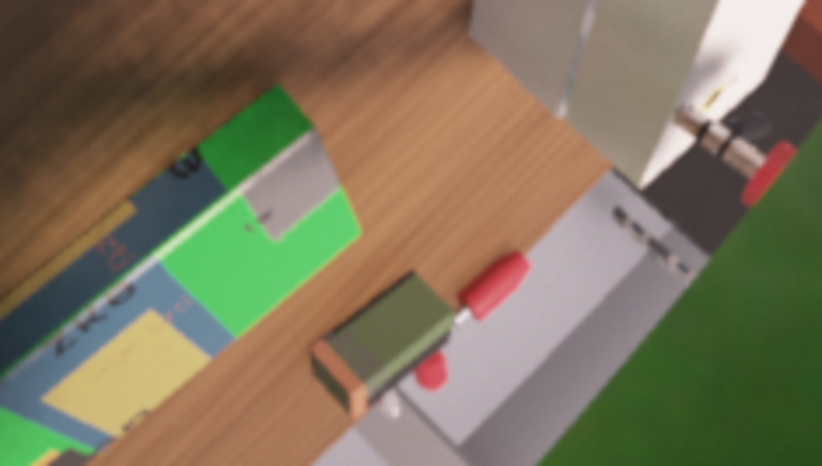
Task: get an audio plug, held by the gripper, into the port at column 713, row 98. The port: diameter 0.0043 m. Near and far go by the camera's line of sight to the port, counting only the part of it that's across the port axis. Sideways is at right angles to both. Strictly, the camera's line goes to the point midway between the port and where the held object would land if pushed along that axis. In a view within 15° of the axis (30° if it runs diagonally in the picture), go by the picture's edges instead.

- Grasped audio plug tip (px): (677, 111)
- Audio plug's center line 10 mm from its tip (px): (738, 154)
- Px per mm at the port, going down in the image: 6.6
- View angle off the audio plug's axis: 75°
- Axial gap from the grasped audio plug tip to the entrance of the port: 1.3 mm
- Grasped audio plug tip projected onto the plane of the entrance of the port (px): (670, 104)
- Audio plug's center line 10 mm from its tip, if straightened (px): (734, 160)
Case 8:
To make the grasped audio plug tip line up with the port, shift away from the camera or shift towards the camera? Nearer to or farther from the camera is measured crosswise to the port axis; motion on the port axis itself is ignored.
Away
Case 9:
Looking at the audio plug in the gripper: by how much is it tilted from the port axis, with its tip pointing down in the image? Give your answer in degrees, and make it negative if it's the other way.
+5
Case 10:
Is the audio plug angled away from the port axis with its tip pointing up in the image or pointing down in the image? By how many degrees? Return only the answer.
Down, 5°
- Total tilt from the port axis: 6°
